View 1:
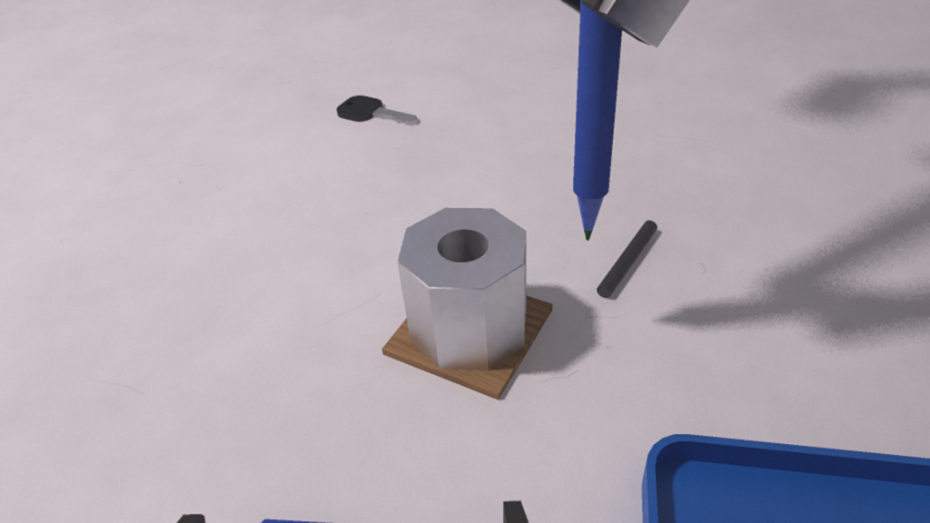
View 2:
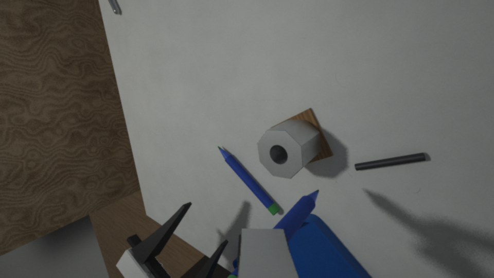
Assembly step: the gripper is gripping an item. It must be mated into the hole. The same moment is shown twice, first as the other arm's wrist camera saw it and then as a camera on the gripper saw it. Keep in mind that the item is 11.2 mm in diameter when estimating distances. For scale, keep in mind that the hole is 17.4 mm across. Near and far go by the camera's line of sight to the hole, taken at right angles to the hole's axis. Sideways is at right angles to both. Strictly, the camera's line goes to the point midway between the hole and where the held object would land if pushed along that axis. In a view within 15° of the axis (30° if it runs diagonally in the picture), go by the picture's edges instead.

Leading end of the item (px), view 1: (587,239)
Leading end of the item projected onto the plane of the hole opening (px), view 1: (587,239)
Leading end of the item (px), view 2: (318,190)
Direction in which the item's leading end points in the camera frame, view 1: [0.07, 0.76, 0.65]
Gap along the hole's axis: 0.0 cm
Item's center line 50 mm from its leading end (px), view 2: (288,225)
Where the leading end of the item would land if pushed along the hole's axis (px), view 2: (318,190)
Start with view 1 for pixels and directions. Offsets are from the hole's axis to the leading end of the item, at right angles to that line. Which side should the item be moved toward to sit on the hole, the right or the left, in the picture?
left
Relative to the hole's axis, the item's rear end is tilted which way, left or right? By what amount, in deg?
Left, 1°
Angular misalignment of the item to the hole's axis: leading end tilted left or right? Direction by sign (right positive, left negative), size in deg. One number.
1
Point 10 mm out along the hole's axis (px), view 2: (272,158)
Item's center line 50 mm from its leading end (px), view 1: (596,103)
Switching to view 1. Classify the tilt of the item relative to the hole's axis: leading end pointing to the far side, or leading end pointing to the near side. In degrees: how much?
Near side, 1°
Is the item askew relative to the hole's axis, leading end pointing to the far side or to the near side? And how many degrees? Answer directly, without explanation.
Near side, 1°
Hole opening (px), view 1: (462,245)
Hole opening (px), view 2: (278,154)
